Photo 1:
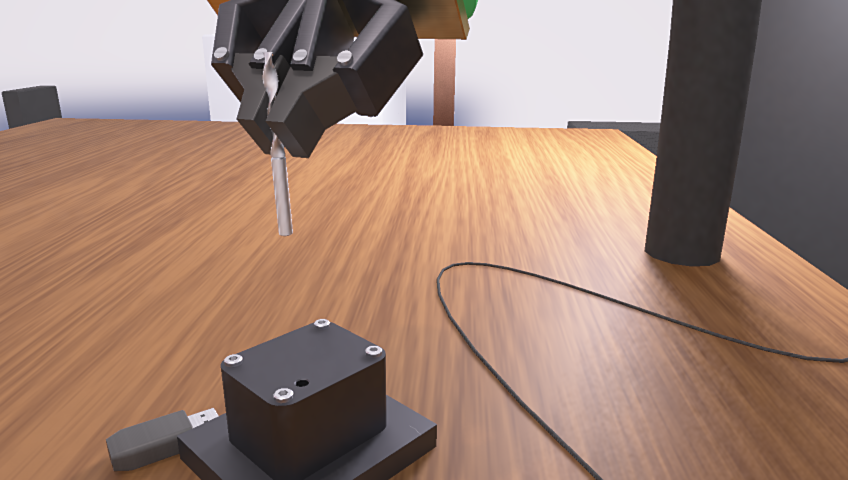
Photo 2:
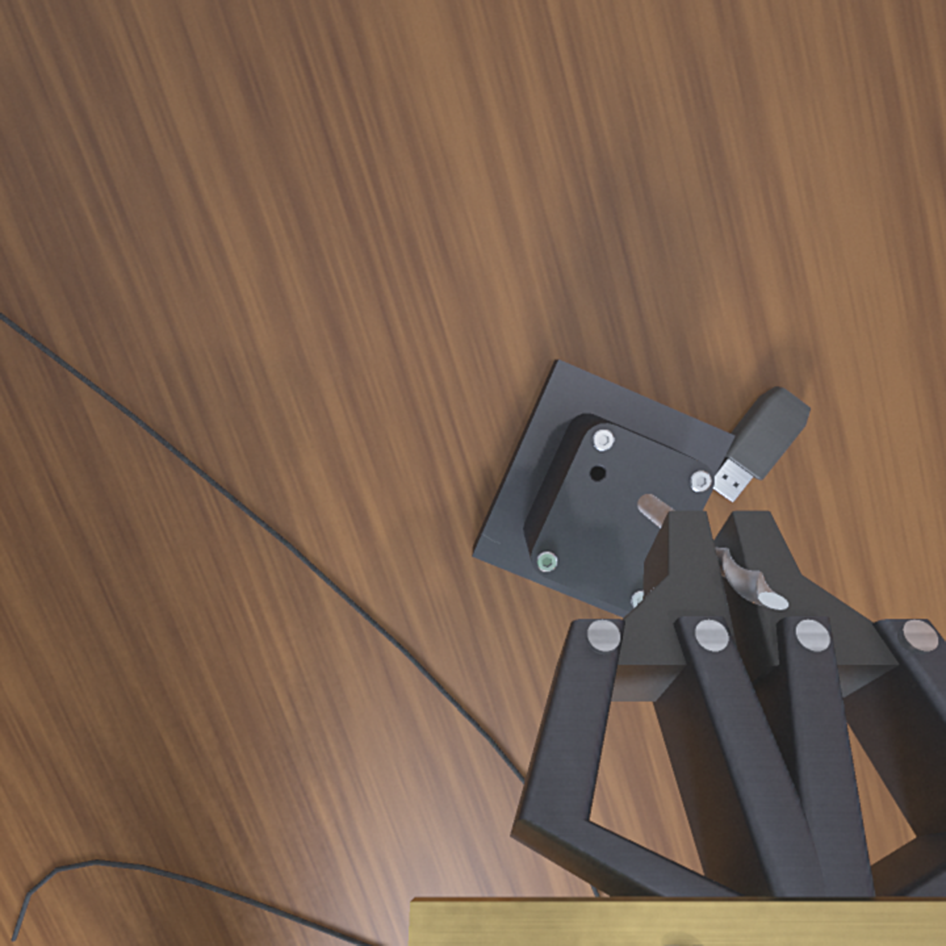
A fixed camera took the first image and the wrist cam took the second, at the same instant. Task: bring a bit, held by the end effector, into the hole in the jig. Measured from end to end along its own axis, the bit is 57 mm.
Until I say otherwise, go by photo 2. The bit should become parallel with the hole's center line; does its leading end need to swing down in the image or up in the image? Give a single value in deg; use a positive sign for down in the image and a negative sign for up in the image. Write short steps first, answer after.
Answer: Leading end at (647,503)
50 mm back along its center line: (749,582)
If it were straight, that would be at (736,582)
The difference has a component of 0.3 px down in the image
At about 6.49 px/mm, that's 0.3 / 6.49 = 0.0 mm
Its tail end leans asin(0.0 / 50) = 0° that way
So: 0
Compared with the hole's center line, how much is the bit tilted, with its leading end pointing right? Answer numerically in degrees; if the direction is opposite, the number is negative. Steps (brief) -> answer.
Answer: Leading end at (647,503)
50 mm back along its center line: (749,582)
If it were straight, that would be at (736,582)
The difference has a component of 12.5 px right
At about 6.8 px/mm, that's 12.5 / 6.8 = 1.8 mm
Its tail end leans asin(1.8 / 50) = 2° that way, so its leading end points left
So: -2
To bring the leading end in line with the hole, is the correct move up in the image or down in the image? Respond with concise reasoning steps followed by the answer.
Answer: Leading end at (647,503), hole at (598,473)
Gap along the axis ≈ 58.8 mm
Pushed straight in, it lands at (597,459)
Its miss has a component of 13.6 px up in the image
Scale that way ≈ 3.15 px/mm
Offset = 13.6 / 3.15 = 4.3 mm
So: Down
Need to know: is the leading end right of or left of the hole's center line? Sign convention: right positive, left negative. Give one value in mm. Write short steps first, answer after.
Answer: Leading end at (647,503), hole at (598,473)
Gap along the axis ≈ 58.8 mm
Pushed straight in, it lands at (597,459)
Its miss has a component of 1.2 px left
Scale that way ≈ 3.2 px/mm
Offset = 1.2 / 3.2 = 0.4 mm
So: -0.4
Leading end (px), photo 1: (286,234)
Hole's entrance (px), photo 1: (302,382)
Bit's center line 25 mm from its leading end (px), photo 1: (278,159)
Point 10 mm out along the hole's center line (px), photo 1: (300,358)
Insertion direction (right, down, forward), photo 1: [-0.01, 0.94, 0.34]
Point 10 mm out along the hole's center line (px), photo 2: (604,479)
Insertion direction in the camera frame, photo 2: [0.00, -0.19, 0.98]
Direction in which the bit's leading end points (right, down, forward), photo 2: [-0.04, -0.19, 0.98]
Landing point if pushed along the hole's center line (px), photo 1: (296,388)
